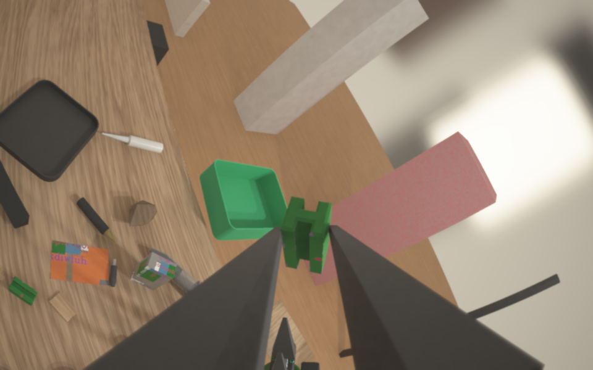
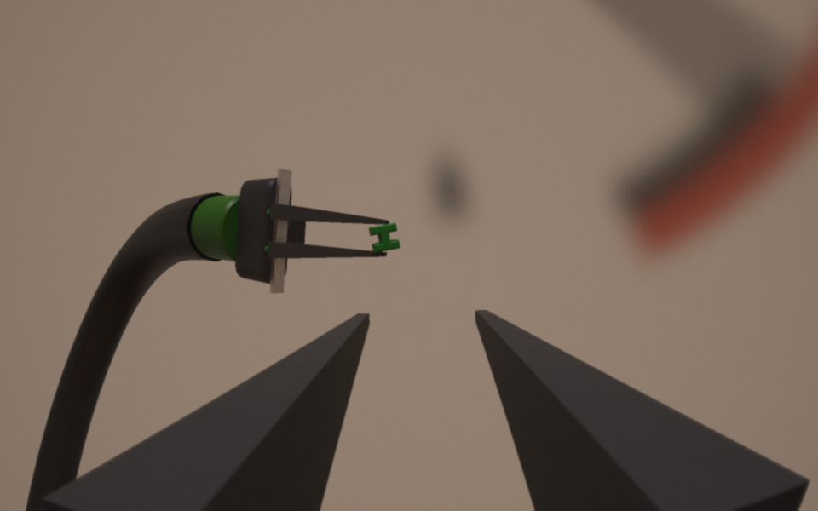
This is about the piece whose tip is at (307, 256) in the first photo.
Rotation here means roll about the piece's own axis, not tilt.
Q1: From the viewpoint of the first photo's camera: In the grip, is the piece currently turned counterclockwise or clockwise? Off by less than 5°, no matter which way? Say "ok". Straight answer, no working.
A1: clockwise
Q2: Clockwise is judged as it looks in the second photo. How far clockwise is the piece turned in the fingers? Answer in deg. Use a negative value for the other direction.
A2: -15
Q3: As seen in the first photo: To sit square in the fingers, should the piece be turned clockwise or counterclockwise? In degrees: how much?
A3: counterclockwise, 15°
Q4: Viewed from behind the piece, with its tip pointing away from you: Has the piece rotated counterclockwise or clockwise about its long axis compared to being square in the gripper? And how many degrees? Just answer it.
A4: clockwise, 15°
